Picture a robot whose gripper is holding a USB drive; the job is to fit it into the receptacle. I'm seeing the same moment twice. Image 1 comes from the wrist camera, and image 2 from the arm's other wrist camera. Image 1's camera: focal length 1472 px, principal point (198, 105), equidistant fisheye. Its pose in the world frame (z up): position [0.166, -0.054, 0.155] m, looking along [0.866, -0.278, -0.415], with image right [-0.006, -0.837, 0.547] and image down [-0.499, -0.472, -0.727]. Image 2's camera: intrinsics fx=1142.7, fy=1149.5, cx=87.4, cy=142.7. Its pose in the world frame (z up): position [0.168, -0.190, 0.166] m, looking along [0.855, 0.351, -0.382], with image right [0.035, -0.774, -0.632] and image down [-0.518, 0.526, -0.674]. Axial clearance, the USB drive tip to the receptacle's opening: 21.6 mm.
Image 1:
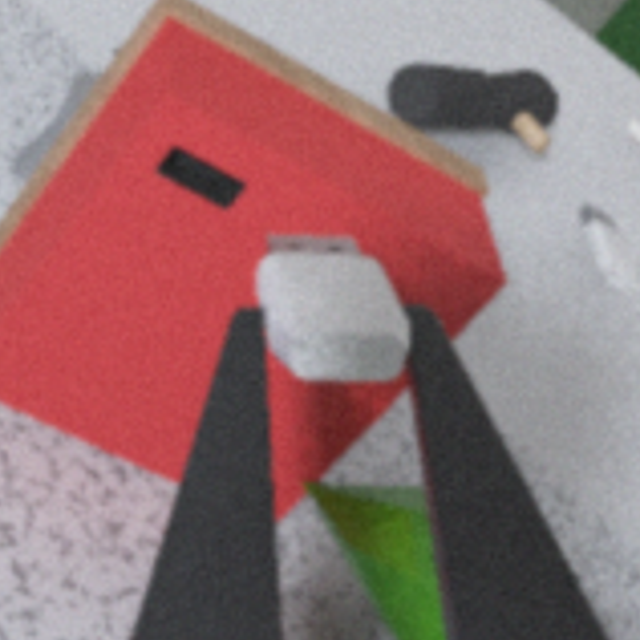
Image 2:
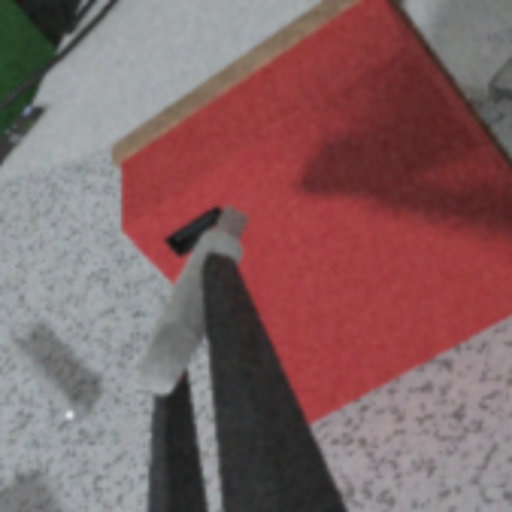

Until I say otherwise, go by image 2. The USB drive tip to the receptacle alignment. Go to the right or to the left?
left
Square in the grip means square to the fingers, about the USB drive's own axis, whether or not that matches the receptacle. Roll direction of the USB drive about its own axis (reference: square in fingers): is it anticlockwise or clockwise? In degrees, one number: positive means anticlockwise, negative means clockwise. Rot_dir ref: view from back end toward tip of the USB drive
-4
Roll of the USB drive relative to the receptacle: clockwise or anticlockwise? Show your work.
Across its tip, its midline runs from (211, 230) to (235, 243)
Matched to the receptacle, that would run from (215, 226) to (230, 247)
So it's rolled about 29° anticlockwise
=> anticlockwise
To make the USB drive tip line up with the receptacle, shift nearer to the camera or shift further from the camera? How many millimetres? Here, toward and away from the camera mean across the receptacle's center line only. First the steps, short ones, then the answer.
Image 2: tip at (223, 236), receptacle at (198, 231)
Image 1: tip at (308, 251), receptacle at (200, 178)
Let g be the gap along the axis, d the offset away from image 2's camera, and s the offset to the right in image 2
s ≈ 4.4 mm
In image 2 it looks 1.2 mm out along the axis: 0.58 g + 0.82 d - 0.01 s = 1.2
In image 1 it looks 14.2 mm across the axis (right is positive): -0.91 d + 0.41 s = 14.2
Solving: g = 21.4 mm, d = -13.6 mm
=> further, 13.6 mm
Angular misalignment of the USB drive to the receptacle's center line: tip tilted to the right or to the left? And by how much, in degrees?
right, 16°
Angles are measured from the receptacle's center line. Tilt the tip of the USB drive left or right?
Left
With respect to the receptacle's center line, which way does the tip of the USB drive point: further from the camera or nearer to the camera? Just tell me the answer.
further
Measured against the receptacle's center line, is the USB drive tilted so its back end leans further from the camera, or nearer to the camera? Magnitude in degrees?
nearer, 10°
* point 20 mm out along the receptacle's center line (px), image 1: (204, 258)
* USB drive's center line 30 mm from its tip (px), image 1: (337, 330)
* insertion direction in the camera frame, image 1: [-0.02, -0.51, 0.86]
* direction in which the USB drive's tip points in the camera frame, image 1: [-0.04, -0.21, 0.98]
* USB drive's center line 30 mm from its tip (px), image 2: (180, 328)
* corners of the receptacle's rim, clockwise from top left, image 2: (164, 239), (217, 205), (233, 223), (180, 257)
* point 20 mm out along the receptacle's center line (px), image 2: (205, 296)
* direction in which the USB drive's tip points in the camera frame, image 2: [0.31, -0.38, 0.87]
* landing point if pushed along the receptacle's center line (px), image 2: (214, 169)
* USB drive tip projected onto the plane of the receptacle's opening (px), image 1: (296, 164)
